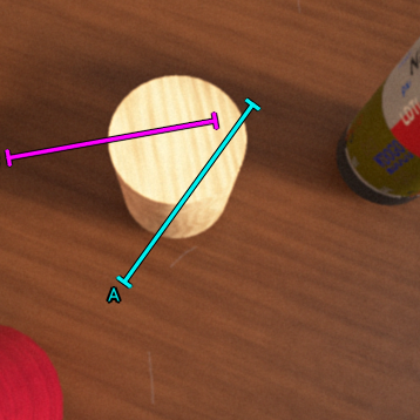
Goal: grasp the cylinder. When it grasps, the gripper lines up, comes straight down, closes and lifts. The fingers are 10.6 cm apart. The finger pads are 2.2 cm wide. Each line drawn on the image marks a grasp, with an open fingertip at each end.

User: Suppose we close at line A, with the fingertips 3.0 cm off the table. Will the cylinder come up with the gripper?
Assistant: Yes.
